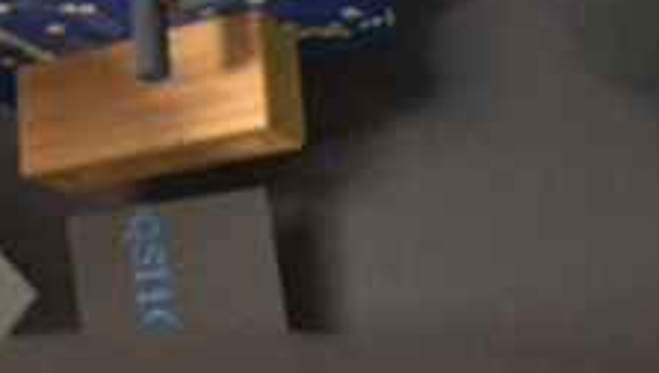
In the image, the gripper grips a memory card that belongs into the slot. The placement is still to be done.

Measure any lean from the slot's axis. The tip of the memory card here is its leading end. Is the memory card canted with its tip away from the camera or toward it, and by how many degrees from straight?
Tip toward the camera, 4°
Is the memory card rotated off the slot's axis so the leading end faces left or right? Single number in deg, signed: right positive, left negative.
-5
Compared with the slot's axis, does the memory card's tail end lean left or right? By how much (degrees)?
right, 5 deg
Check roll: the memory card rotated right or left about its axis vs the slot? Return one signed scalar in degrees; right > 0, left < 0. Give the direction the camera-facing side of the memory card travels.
26
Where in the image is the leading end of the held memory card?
[165, 202]
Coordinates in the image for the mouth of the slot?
[160, 161]
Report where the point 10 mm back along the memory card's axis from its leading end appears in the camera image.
[177, 284]
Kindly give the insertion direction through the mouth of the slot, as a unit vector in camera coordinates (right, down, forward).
[-0.06, -0.97, 0.23]
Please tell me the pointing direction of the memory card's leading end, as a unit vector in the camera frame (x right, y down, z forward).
[-0.15, -0.98, 0.15]
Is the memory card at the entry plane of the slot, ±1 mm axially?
no
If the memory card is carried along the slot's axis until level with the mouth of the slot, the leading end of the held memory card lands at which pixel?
[162, 163]
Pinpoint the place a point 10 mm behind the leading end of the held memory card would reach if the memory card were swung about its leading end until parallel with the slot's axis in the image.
[170, 284]
